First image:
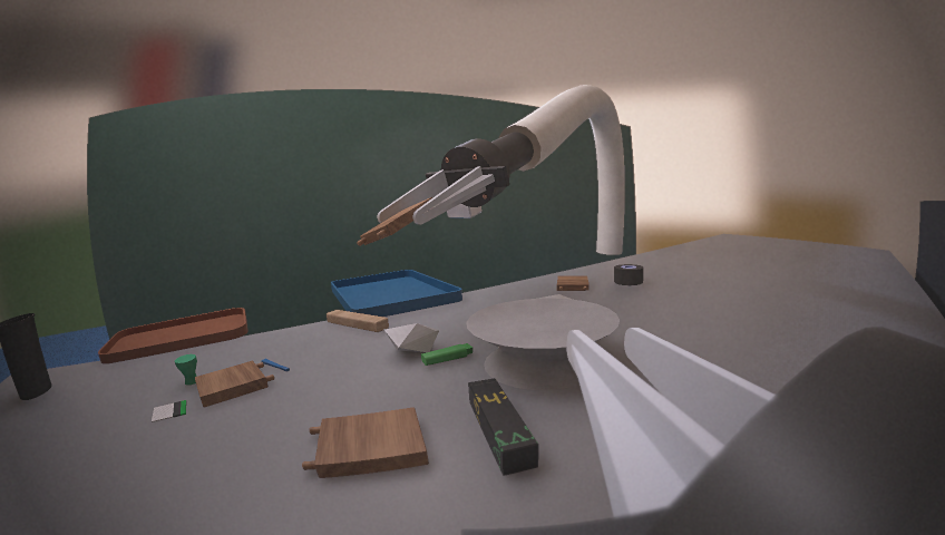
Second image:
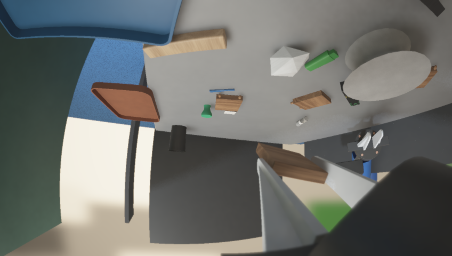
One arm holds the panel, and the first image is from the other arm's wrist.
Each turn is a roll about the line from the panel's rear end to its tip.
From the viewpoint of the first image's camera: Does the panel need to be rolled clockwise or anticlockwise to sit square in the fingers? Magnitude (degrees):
clockwise, 15°
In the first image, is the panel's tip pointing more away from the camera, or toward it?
toward
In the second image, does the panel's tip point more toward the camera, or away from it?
away
